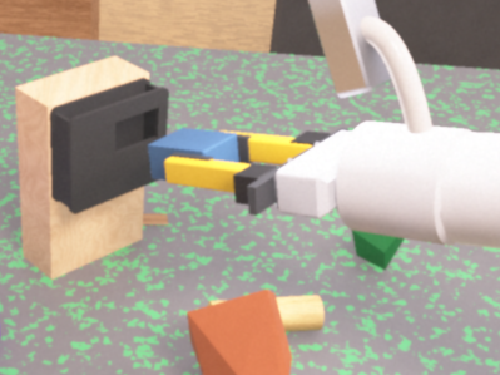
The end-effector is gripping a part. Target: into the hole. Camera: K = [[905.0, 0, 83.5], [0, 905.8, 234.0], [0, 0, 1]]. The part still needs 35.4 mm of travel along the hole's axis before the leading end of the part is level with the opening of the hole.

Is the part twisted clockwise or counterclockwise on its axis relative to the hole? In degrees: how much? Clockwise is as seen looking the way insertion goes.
Clockwise, 1.6 degrees

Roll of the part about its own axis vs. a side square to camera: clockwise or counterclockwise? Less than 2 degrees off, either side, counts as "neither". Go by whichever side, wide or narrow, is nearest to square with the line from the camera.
Counterclockwise

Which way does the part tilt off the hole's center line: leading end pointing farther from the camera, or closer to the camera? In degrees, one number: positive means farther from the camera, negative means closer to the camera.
0.0

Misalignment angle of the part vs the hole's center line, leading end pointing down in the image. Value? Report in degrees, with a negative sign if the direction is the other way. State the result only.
18.0

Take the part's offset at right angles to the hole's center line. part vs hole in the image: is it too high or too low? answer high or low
low

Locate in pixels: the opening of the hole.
(137, 130)

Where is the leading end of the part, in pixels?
(166, 152)

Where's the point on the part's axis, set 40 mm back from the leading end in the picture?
(211, 158)

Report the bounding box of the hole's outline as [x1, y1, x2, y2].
[114, 106, 159, 154]

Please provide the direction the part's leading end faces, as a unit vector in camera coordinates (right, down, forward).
[-0.73, -0.16, 0.66]

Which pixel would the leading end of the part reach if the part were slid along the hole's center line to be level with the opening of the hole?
(134, 134)
